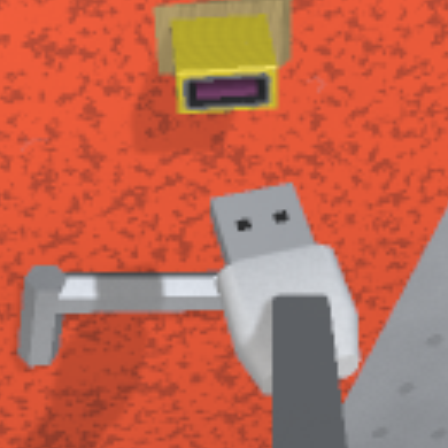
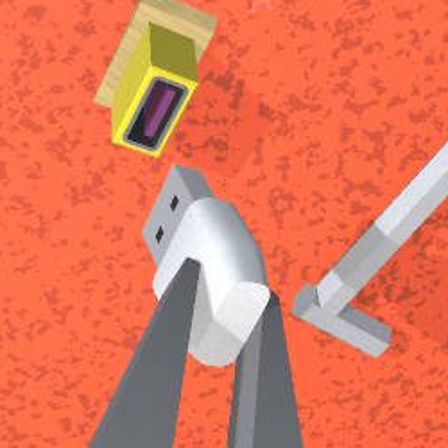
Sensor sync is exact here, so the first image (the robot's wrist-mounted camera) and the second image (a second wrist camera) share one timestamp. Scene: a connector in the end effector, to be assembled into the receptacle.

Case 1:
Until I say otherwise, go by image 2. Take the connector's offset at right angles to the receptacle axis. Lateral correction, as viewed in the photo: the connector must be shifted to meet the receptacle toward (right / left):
Left
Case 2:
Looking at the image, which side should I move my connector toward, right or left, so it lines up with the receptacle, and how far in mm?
Left, 1.5 mm
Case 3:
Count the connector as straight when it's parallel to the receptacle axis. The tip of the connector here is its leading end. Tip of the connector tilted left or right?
Left
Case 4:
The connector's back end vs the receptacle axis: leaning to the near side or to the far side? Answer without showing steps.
near side
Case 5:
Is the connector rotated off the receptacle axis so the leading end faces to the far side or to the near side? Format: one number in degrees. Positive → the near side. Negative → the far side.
-4
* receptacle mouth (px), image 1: [227, 91]
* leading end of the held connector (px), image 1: [251, 199]
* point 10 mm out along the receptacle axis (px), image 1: [233, 131]
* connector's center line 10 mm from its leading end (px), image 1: [270, 255]
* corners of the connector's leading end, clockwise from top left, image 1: [209, 197], [292, 181], [290, 200], [209, 216]
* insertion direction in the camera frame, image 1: [-0.15, -0.66, 0.74]
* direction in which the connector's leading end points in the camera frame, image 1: [-0.29, -0.76, 0.58]
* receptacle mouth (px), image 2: [155, 114]
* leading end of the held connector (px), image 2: [170, 201]
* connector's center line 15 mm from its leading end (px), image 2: [200, 260]
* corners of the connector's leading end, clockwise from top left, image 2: [172, 162], [201, 169], [168, 237], [140, 232]
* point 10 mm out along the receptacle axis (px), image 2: [157, 149]
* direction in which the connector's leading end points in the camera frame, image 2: [-0.39, -0.51, 0.77]
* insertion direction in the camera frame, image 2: [-0.17, -0.58, 0.79]
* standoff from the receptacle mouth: 24.2 mm
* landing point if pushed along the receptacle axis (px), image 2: [164, 111]
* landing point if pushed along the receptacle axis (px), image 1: [234, 97]
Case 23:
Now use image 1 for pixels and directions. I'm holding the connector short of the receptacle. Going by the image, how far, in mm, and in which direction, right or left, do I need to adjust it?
1.0 mm, left
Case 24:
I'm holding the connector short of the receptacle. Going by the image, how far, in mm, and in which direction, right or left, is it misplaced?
1.0 mm, right
